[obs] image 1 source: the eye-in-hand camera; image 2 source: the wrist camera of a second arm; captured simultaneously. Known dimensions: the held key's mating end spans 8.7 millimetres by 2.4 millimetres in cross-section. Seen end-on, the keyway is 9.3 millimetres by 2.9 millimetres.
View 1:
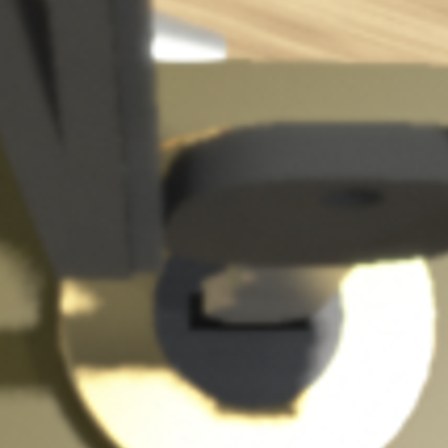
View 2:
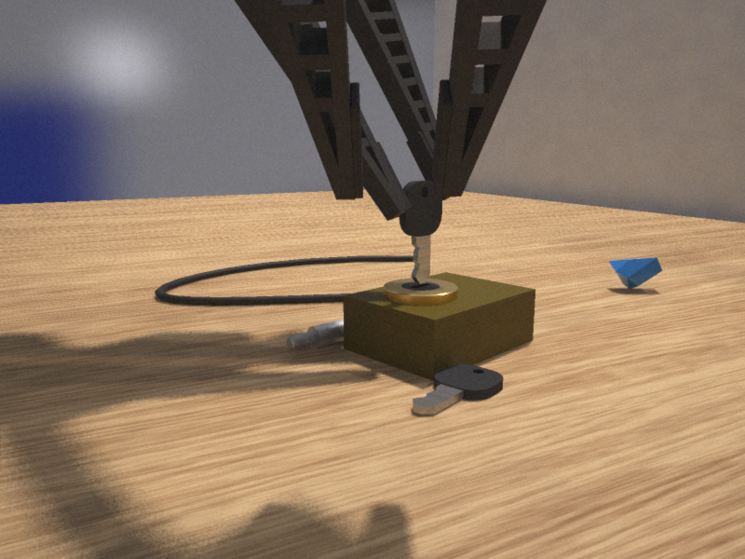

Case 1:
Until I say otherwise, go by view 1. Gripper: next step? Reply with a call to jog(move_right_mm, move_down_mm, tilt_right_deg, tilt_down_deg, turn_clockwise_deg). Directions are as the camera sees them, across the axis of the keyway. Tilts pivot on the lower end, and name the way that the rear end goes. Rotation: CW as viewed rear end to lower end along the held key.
jog(0.1, 0.1, 0, 0, 0)
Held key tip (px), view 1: [251, 307]
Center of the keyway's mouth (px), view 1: [249, 312]
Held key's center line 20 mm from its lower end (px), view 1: [303, 235]
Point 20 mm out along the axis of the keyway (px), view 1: [301, 242]
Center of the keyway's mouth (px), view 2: [420, 285]
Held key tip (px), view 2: [420, 282]
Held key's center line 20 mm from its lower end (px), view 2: [420, 231]
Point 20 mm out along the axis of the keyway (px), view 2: [421, 234]
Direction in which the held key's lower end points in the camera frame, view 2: [0.01, 0.98, 0.20]
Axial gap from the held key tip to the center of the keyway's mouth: 1 mm
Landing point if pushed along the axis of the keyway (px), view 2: [420, 285]
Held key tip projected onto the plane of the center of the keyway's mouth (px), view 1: [248, 311]

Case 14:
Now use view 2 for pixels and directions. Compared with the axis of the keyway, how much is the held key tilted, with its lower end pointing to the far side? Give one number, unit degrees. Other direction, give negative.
0
